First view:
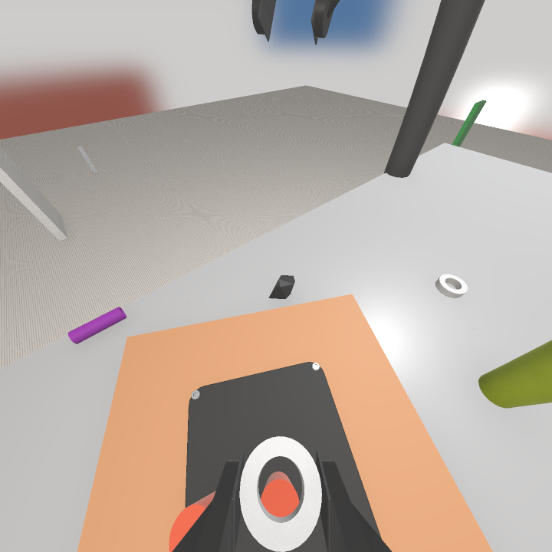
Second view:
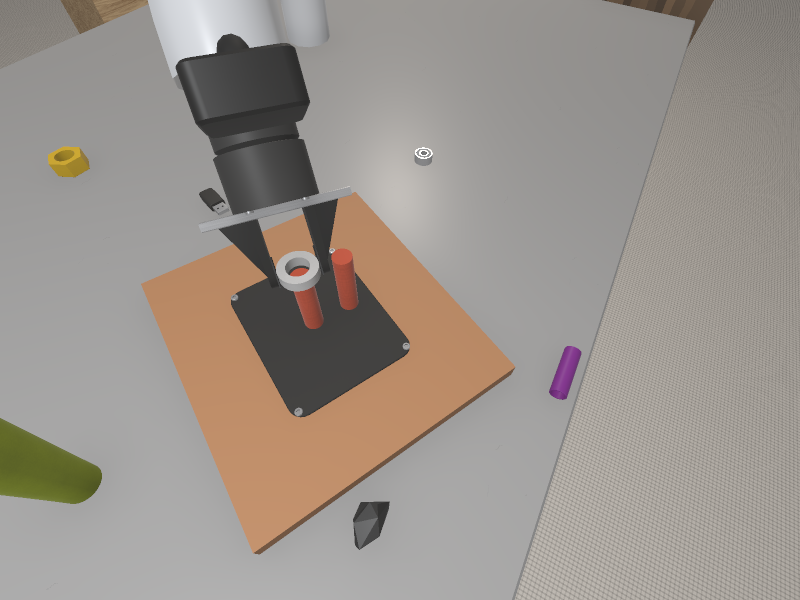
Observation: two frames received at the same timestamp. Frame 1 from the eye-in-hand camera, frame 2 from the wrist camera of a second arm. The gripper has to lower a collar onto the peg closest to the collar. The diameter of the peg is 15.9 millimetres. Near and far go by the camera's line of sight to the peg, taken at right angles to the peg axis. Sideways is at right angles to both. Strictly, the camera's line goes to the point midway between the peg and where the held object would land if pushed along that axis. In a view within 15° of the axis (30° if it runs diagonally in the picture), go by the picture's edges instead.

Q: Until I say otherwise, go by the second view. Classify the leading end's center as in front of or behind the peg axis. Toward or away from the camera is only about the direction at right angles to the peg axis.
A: In front
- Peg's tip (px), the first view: (279, 506)
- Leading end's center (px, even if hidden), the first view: (280, 484)
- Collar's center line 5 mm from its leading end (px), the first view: (280, 486)
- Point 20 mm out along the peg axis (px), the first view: (280, 517)
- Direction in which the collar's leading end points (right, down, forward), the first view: [0.00, 0.64, 0.77]
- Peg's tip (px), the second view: (300, 276)
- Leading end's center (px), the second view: (300, 274)
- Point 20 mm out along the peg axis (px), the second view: (295, 258)
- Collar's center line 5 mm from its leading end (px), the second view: (298, 270)
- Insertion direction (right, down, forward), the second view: [-0.02, 0.56, 0.83]
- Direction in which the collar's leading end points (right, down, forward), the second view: [-0.03, 0.56, 0.83]
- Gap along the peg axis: 11 mm
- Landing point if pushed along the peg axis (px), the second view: (302, 284)
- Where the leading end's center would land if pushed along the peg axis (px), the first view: (279, 482)
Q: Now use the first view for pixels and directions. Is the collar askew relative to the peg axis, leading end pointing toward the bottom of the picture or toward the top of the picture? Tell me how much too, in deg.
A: 0°
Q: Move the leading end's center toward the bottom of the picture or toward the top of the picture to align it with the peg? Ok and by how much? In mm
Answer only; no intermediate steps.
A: Down, 7 mm
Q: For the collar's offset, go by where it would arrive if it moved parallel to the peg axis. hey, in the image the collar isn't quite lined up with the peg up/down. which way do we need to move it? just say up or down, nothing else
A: down
